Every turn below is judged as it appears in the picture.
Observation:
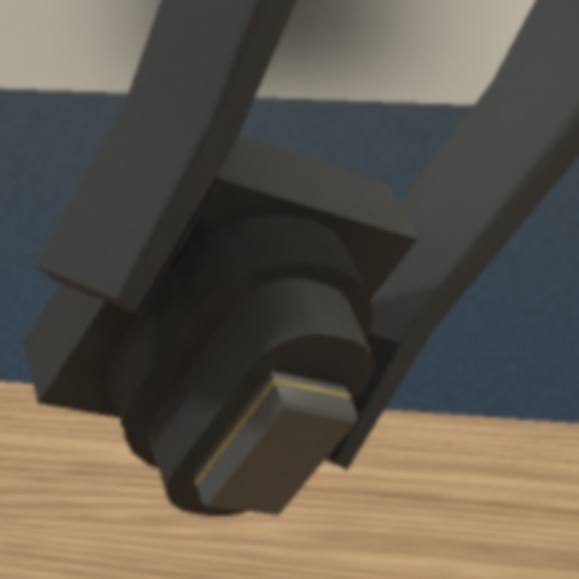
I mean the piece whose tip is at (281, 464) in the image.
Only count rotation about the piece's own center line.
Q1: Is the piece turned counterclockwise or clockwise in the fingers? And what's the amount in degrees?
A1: Counterclockwise, 23 degrees
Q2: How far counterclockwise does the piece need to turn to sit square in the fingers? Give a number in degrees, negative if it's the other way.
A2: -23
